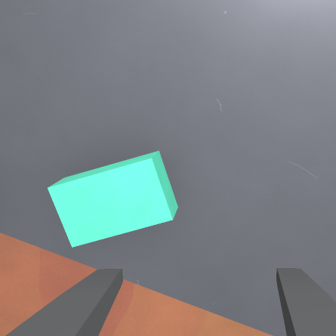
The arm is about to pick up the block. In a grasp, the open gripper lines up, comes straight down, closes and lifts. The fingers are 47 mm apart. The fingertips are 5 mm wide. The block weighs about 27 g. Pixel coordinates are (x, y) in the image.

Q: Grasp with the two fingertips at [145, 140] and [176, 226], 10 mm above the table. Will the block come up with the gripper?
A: Yes.
